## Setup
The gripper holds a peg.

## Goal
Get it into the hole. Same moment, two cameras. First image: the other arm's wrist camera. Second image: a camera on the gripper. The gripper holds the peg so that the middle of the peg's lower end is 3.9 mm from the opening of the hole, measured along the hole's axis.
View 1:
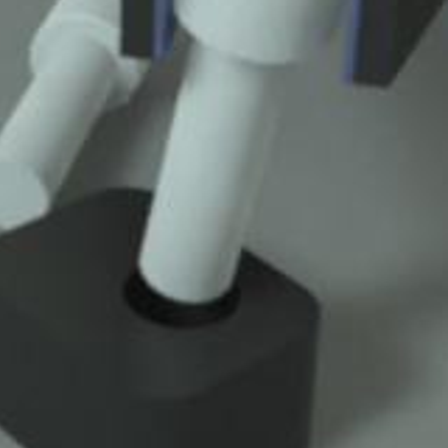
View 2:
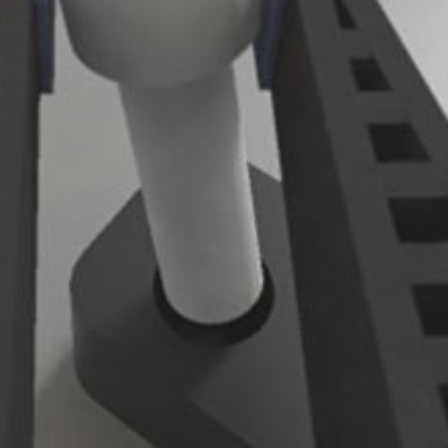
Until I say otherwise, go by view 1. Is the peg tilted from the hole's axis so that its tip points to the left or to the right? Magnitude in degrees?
left, 8°

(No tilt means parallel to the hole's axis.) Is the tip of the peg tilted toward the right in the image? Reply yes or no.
no

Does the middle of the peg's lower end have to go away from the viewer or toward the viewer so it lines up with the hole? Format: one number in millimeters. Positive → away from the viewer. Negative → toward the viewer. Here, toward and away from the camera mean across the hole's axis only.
-1

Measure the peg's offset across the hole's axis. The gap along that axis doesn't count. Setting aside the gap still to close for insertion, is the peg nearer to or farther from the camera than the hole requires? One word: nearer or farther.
farther

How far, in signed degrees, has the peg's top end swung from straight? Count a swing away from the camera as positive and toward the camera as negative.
-10°

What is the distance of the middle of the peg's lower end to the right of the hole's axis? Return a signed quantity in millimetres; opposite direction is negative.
1
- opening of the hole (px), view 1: x=181, y=292
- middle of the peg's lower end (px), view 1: x=186, y=266
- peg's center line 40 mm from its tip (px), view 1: x=243, y=49
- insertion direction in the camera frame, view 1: [-0.02, 0.90, 0.44]
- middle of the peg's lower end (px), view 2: x=213, y=280
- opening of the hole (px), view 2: x=213, y=288
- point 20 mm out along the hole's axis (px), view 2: x=224, y=211
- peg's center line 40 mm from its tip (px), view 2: x=173, y=63
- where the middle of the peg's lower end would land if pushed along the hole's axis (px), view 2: x=211, y=294
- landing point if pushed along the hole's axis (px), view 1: x=185, y=289

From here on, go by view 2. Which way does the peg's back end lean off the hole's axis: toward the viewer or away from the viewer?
away

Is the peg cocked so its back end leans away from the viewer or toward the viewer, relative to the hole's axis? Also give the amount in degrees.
away, 7°
